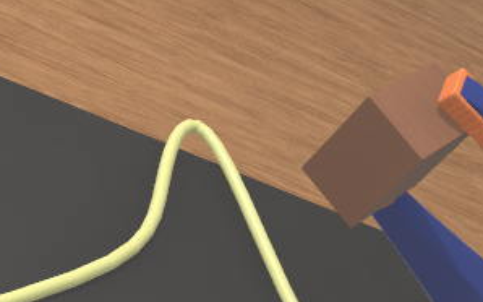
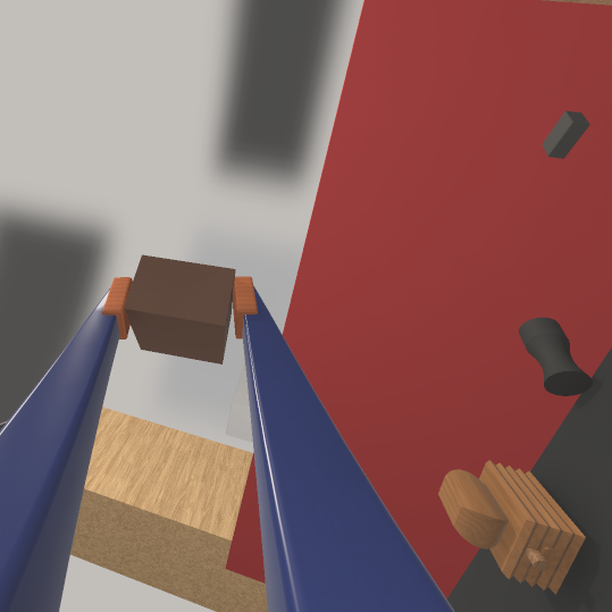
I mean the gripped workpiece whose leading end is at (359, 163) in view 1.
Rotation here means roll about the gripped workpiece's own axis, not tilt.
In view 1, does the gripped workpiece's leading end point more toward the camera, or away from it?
Toward
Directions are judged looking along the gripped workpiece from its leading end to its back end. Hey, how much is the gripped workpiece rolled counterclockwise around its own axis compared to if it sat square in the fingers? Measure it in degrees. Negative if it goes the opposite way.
11.0
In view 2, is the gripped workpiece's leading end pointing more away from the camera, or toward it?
Away
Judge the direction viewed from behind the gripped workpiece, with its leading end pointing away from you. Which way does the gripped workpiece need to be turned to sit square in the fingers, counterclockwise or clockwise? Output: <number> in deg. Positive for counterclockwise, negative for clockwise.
11.0
